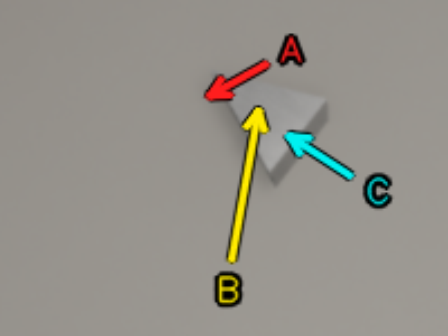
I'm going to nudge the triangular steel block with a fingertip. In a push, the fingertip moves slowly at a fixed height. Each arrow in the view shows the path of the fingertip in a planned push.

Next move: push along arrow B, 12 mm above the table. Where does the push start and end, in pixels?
From (231, 259) to (258, 110)

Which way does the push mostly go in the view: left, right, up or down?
up

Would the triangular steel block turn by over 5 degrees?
Yes
